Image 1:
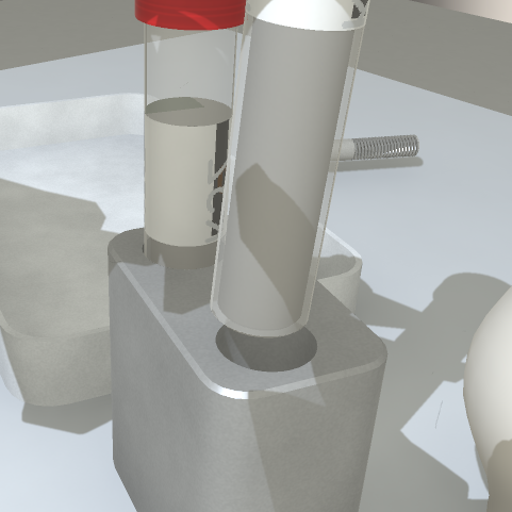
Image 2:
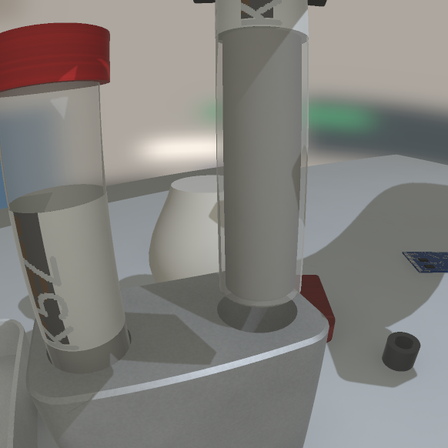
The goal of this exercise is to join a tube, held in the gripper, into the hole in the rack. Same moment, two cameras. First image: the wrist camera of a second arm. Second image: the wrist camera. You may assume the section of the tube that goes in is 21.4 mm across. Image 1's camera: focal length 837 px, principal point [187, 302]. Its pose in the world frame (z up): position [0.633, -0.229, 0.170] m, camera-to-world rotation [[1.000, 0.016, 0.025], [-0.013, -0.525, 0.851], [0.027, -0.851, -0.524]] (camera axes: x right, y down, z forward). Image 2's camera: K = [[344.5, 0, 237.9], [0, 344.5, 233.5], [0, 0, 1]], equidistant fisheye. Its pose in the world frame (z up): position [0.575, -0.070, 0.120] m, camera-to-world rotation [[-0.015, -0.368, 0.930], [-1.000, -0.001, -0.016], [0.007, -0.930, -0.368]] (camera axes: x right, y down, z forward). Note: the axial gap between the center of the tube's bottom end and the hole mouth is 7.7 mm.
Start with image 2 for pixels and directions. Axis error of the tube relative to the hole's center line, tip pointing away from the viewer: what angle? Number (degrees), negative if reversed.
-4

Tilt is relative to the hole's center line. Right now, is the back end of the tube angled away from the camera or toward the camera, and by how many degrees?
Away from the camera, 4 degrees

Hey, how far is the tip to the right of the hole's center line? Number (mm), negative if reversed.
+0.6

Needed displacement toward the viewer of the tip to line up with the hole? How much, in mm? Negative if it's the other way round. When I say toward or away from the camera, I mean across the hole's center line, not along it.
-2.3

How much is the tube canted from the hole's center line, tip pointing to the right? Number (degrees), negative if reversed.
+1

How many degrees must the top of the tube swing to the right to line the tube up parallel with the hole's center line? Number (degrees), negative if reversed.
+1
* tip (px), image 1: [258, 313]
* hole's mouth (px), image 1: [266, 341]
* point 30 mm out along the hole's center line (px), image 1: [277, 219]
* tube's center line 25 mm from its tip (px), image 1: [275, 207]
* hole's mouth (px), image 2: [257, 308]
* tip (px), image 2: [260, 289]
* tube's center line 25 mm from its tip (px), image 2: [261, 195]
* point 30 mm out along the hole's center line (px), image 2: [260, 204]
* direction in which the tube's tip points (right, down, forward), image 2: [0.01, 0.95, 0.31]
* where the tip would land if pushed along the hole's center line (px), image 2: [259, 313]
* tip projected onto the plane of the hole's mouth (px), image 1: [256, 342]

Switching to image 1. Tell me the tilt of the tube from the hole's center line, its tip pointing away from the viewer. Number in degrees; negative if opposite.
-1

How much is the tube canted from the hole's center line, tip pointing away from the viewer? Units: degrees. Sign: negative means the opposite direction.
-1
